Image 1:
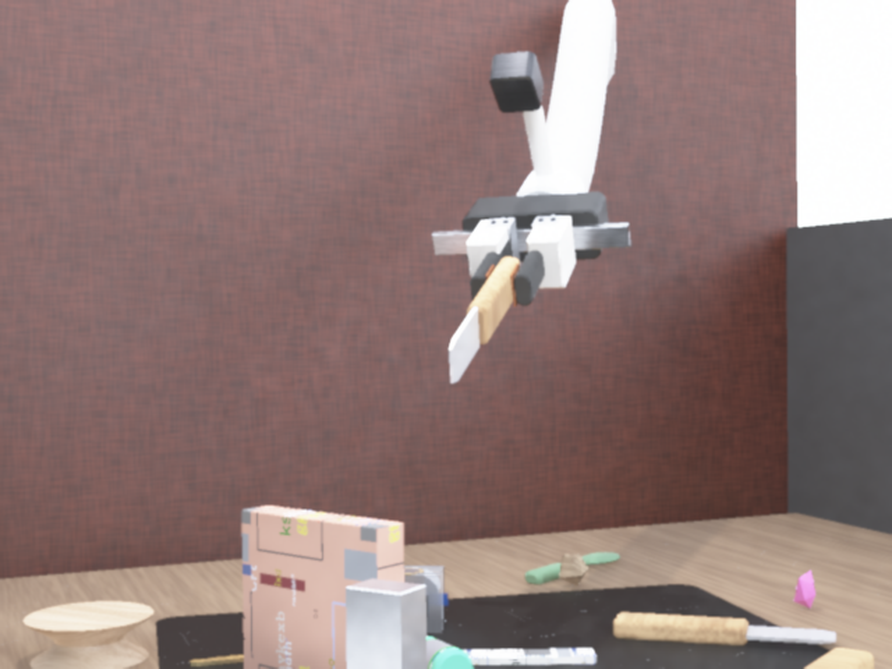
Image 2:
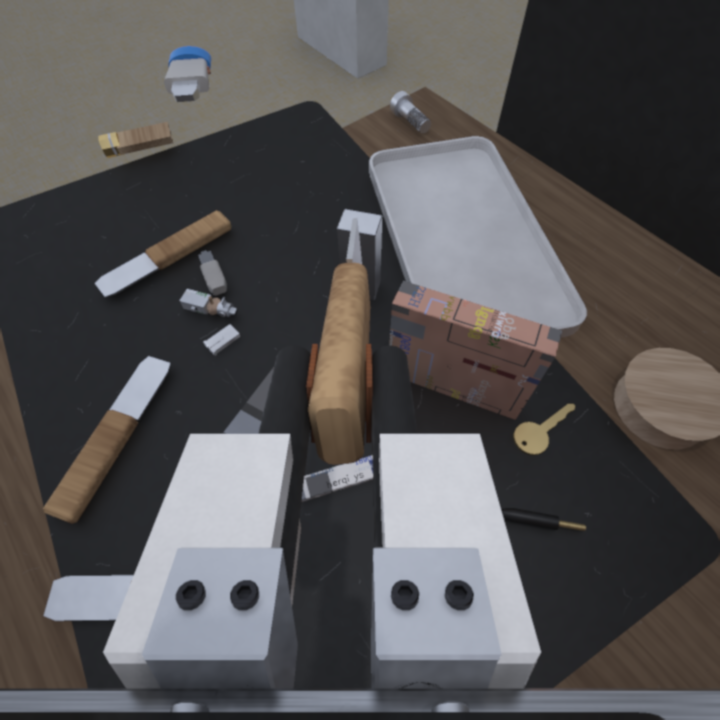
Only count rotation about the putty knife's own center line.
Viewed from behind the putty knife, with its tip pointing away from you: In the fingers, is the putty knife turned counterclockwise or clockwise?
Counterclockwise
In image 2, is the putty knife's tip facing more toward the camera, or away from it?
Away
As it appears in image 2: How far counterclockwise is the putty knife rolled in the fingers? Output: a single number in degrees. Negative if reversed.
5.3
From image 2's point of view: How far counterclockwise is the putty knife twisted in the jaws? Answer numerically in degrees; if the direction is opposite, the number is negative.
5.3
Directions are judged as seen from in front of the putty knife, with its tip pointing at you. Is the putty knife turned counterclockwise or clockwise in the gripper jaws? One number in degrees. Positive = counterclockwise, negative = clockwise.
-5.3
